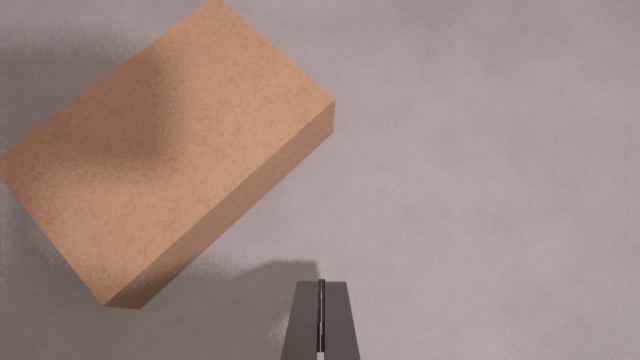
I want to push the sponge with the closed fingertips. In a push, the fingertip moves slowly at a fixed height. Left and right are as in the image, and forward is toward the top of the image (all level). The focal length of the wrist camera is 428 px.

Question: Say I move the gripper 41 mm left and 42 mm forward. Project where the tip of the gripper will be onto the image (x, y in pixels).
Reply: (204, 169)

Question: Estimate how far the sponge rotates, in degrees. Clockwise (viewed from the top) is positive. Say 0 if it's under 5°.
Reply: 0

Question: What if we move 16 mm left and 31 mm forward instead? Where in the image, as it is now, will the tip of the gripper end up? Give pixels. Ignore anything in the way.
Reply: (275, 198)

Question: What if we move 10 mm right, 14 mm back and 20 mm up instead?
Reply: (357, 341)

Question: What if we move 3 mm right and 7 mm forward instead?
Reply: (329, 270)

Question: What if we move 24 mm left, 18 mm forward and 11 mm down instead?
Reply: (255, 241)
